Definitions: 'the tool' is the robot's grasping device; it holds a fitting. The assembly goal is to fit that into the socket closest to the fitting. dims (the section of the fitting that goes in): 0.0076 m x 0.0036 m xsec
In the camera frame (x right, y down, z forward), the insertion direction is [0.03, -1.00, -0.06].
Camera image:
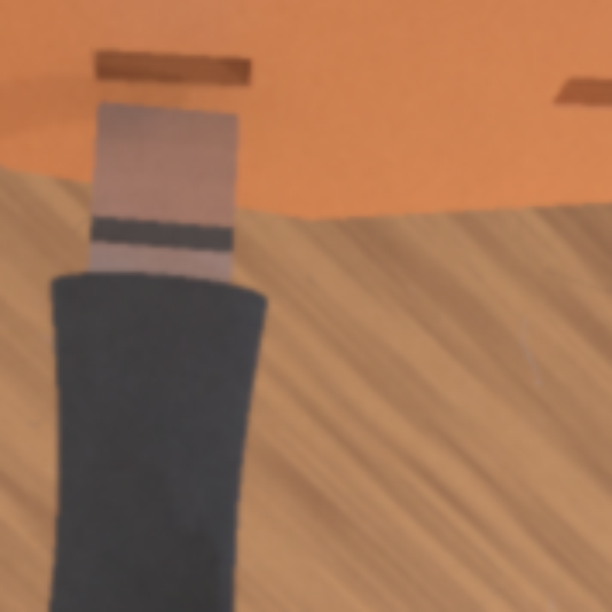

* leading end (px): (169, 120)
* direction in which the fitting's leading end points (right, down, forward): [0.05, -1.00, 0.00]
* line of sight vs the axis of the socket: 70 degrees
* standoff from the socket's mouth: 2.1 mm
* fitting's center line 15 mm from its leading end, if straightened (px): (162, 396)
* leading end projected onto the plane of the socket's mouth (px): (170, 81)
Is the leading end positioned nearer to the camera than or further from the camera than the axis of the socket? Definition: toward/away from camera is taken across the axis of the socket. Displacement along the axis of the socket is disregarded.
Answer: further
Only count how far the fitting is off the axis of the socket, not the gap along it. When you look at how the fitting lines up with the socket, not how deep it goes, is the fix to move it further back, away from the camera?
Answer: No
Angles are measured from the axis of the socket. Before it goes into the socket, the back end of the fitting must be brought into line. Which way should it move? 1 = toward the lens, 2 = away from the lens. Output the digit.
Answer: 2
